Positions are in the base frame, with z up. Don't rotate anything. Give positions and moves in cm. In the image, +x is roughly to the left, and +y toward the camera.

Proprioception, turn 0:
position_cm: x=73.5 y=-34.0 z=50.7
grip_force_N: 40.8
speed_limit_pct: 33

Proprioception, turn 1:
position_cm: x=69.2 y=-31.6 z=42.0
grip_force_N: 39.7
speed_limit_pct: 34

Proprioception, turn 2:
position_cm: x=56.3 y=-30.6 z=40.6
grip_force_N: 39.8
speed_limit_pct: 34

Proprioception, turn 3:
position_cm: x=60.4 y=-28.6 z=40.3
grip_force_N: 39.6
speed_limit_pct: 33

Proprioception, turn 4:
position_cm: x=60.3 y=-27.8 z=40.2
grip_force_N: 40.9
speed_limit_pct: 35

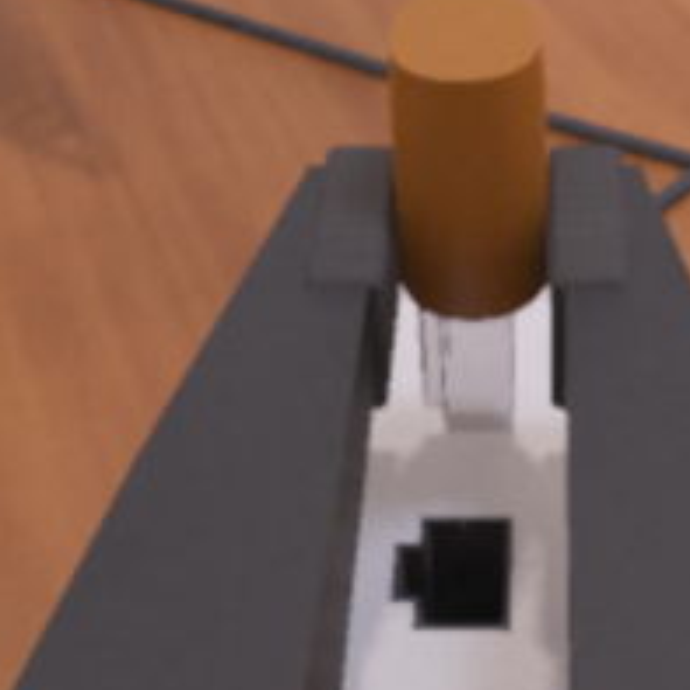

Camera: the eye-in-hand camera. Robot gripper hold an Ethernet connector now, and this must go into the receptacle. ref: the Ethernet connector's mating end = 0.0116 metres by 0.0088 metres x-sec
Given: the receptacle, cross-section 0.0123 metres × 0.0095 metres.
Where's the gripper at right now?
x=60.3 y=-27.8 z=40.2
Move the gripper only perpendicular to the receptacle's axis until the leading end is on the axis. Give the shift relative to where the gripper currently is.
x=0.1 y=1.8 z=0.0
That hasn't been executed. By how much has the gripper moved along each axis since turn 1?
x=-8.9 y=3.8 z=-1.8
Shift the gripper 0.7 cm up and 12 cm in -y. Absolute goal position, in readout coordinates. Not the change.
x=60.3 y=-39.8 z=40.9
